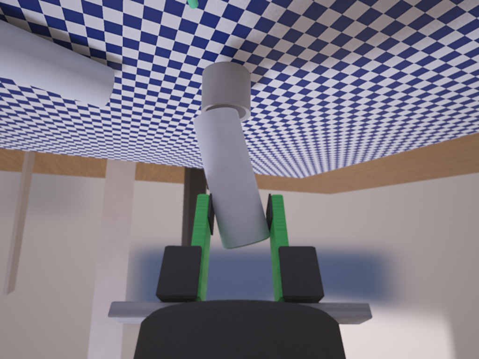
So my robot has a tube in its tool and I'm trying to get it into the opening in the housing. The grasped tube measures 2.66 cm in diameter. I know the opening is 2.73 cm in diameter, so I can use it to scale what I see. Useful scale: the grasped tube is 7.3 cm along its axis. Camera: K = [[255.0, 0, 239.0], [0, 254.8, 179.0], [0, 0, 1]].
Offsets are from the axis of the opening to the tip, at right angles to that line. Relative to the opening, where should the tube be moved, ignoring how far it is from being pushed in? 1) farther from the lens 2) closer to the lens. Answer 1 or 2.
1
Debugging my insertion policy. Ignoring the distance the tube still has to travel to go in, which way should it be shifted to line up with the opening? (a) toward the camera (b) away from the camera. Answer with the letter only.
b
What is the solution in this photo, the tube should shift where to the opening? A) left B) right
B
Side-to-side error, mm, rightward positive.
-6 mm
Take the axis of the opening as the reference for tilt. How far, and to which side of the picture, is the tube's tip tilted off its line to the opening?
14° to the left
